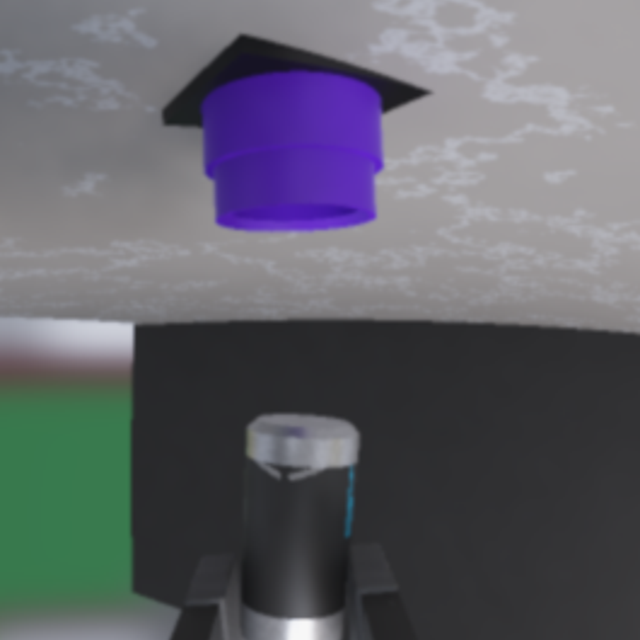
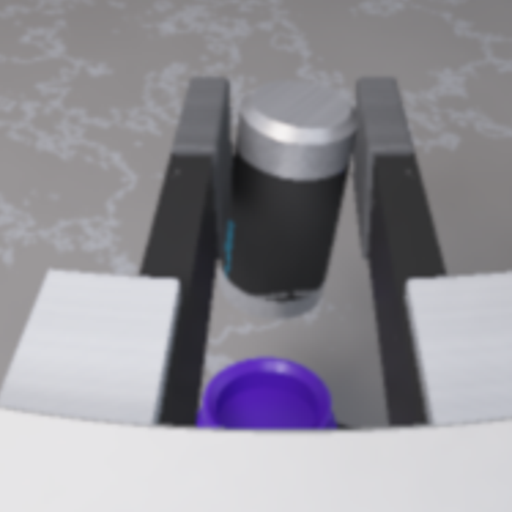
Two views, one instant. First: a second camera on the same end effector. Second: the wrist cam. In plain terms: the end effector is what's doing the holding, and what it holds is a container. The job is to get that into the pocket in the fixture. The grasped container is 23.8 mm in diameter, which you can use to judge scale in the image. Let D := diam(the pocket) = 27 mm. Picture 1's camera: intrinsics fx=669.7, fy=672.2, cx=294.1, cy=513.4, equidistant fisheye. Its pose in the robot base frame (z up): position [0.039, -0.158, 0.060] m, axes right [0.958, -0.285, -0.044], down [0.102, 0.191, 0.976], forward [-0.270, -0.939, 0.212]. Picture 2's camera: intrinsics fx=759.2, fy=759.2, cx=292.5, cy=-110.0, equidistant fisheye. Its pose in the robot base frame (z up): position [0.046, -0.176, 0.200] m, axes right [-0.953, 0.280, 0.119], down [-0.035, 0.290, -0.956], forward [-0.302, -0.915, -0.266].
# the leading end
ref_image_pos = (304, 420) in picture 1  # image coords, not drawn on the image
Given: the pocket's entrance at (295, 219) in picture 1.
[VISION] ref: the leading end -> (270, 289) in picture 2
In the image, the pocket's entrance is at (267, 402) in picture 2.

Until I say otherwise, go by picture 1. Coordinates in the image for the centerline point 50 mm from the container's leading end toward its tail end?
(290, 636)
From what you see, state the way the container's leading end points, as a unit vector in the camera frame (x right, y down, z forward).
[0.06, -0.96, -0.26]
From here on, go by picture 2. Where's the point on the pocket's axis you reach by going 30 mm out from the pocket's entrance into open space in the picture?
(269, 327)
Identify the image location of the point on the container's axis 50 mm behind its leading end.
(300, 106)
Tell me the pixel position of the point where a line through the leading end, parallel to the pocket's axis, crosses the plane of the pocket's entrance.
(266, 401)
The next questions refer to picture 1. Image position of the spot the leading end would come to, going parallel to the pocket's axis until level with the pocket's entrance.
(297, 219)
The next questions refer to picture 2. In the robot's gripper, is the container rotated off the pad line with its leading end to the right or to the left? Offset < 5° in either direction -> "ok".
Left
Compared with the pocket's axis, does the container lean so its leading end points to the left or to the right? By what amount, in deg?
Left, 5.4°
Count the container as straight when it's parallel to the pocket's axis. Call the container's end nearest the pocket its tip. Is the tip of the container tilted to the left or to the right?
The tip is tilted to the left.
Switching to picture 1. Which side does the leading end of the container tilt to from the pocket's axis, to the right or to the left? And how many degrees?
Right, 5.4°
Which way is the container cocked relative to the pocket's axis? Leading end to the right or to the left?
Right
